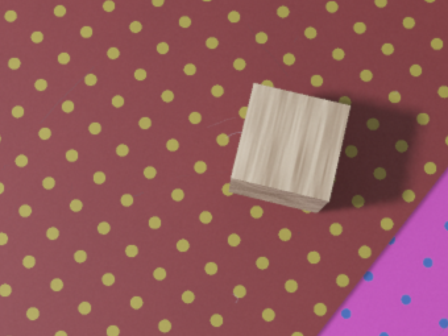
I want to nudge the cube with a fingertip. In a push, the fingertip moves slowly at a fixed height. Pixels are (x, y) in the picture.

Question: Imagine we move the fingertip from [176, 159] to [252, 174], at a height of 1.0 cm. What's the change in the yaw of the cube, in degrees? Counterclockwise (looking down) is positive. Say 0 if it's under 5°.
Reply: 15
